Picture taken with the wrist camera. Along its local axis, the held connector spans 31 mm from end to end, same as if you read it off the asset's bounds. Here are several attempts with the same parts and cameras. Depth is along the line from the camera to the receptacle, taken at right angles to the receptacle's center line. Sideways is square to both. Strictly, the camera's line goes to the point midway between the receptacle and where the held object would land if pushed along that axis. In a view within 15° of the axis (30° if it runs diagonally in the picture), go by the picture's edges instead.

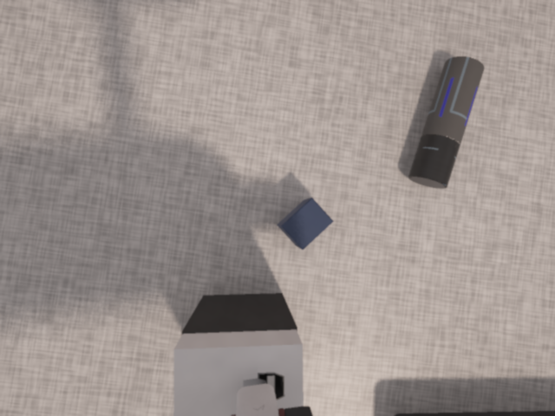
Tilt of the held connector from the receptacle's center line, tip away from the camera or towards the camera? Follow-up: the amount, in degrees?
away, 5.0°
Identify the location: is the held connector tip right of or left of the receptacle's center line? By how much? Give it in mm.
left, 5 mm
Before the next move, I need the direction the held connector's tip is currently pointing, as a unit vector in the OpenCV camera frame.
[-0.09, 0.13, 0.99]

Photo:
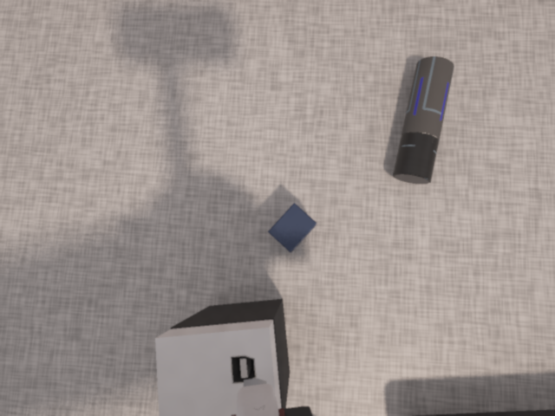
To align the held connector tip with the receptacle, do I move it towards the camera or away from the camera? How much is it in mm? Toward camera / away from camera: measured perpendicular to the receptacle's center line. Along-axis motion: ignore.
0 mm
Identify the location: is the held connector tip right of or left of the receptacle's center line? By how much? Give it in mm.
right, 7 mm
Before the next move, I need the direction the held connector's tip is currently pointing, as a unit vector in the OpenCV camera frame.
[-0.09, 0.13, 0.99]

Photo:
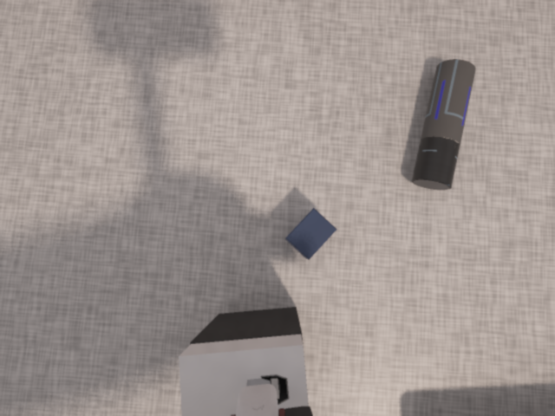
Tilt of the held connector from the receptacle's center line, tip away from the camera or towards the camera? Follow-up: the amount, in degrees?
away, 0.6°
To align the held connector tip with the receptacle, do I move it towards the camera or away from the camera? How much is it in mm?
0 mm
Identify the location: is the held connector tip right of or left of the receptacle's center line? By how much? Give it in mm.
left, 5 mm
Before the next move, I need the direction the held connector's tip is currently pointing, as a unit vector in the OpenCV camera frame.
[-0.04, 0.13, 0.99]

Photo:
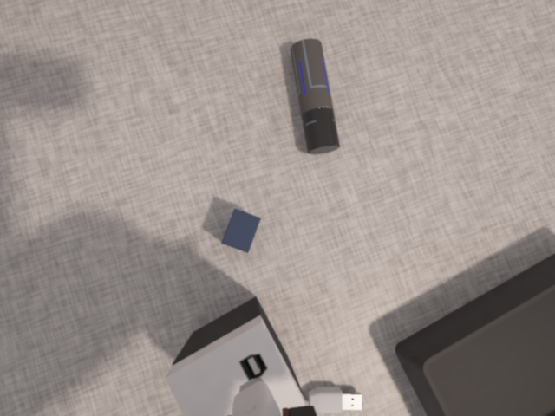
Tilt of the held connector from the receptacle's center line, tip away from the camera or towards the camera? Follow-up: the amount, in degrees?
towards, 0.1°
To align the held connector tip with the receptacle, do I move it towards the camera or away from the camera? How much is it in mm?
0 mm
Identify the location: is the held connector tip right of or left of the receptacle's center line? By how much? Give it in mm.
0 mm
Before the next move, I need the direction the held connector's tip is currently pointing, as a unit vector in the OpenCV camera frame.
[-0.09, 0.13, 0.99]

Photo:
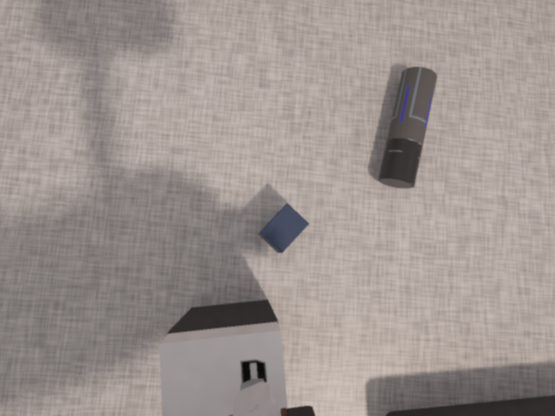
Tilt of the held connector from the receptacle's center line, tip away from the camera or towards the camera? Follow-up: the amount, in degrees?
0.0°
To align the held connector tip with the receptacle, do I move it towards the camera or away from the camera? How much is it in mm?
towards, 3 mm
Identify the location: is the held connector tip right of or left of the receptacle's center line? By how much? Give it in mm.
0 mm
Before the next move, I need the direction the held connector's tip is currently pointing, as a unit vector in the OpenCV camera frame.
[-0.09, 0.13, 0.99]

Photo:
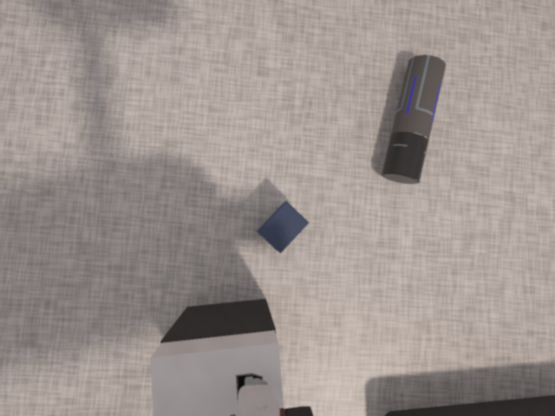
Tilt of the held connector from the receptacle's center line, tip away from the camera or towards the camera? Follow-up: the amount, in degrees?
away, 2.9°
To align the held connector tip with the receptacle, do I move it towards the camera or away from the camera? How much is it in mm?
0 mm
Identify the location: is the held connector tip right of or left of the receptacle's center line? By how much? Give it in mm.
right, 2 mm
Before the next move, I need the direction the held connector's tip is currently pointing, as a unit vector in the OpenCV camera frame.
[-0.09, 0.13, 0.99]

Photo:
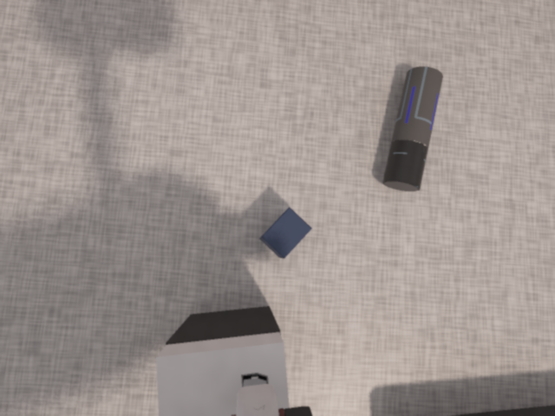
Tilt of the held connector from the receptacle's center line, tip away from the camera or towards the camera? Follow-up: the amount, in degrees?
0.0°
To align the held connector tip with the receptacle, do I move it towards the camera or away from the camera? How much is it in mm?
0 mm
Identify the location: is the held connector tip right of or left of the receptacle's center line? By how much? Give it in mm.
0 mm
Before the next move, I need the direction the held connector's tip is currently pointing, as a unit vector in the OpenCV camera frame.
[-0.09, 0.13, 0.99]

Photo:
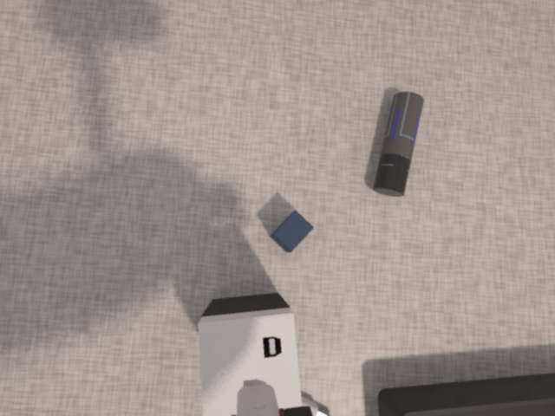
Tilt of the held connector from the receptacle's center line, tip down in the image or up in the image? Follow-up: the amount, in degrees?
down, 0.6°
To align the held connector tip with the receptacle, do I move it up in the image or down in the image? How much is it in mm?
up, 4 mm
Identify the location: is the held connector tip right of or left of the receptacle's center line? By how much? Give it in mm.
left, 9 mm
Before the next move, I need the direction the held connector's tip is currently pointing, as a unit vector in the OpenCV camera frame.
[-0.10, 0.15, 0.98]
